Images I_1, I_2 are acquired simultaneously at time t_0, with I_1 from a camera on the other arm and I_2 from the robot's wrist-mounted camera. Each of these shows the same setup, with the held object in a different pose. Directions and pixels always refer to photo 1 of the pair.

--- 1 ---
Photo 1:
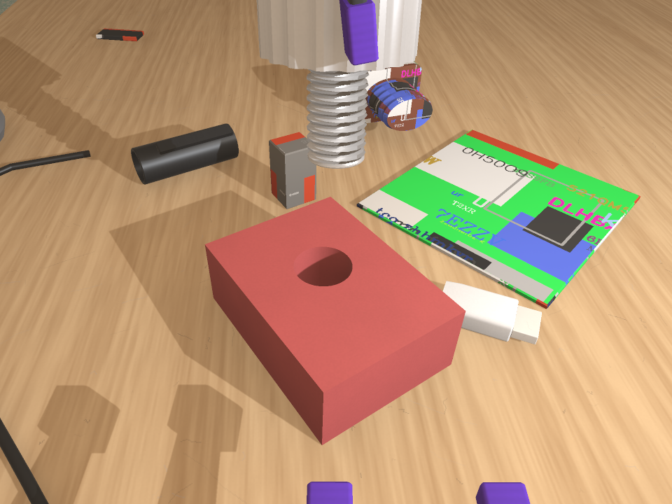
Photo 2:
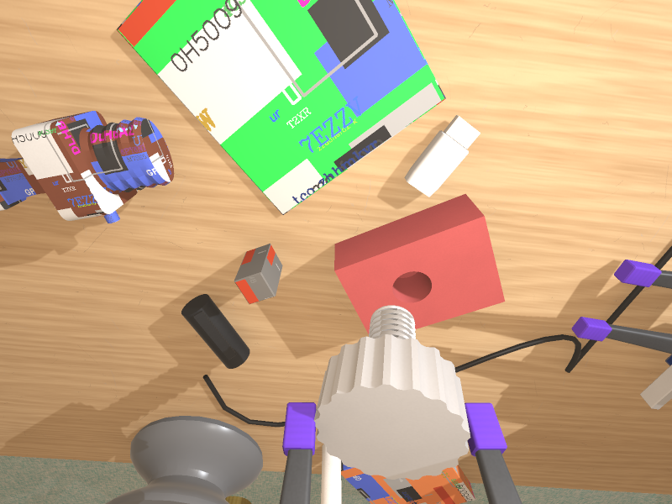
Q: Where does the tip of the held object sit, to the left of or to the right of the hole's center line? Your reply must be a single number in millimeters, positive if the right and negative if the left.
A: 3.3

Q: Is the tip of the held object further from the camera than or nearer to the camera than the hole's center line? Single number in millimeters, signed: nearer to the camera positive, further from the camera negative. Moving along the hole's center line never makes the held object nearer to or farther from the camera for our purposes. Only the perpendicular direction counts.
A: -16.9
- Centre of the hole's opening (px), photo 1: (323, 265)
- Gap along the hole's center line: 33.9 mm

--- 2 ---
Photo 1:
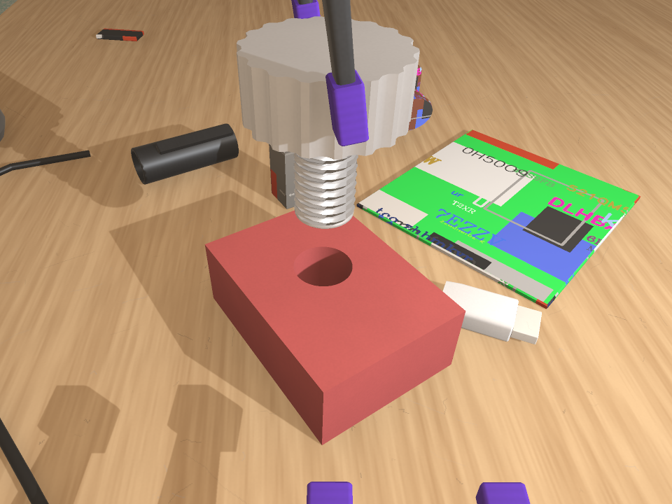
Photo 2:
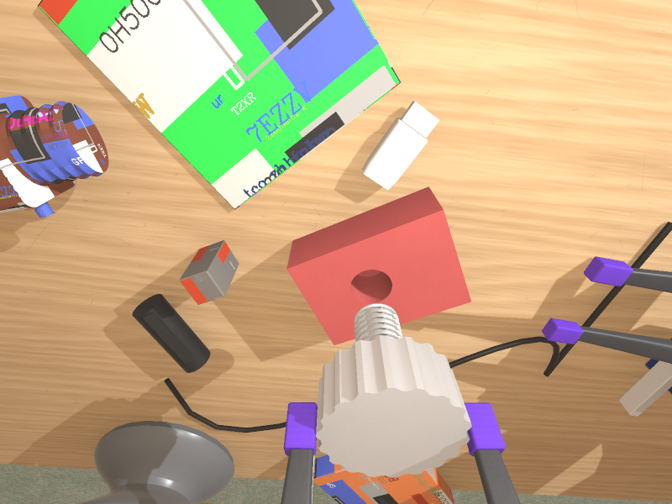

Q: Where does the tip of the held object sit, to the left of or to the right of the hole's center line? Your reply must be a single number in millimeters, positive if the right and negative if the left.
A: 0.0

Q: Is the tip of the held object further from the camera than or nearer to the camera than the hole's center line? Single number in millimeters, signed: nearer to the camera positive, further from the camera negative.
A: 0.0
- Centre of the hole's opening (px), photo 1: (323, 265)
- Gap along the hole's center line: 23.9 mm

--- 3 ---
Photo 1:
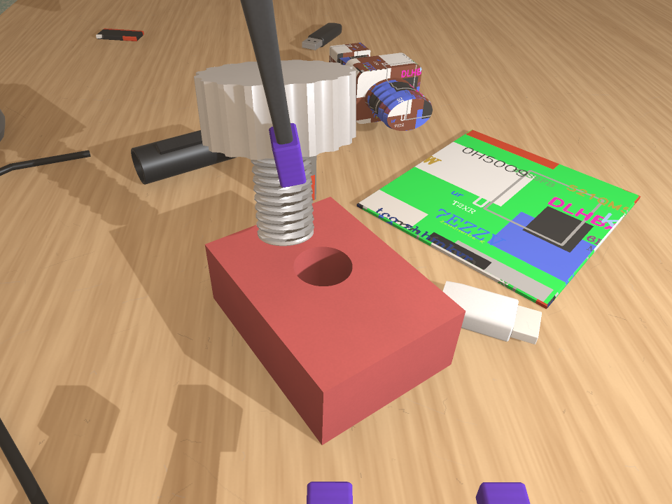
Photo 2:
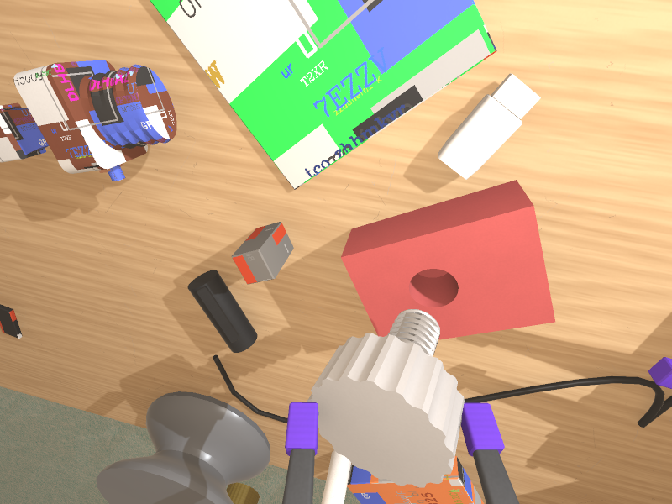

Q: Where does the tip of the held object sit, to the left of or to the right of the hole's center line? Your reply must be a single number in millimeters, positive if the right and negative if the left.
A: -12.9

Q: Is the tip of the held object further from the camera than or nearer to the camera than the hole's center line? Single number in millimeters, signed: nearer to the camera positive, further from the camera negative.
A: -3.1
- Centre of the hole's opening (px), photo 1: (323, 265)
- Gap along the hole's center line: 12.0 mm
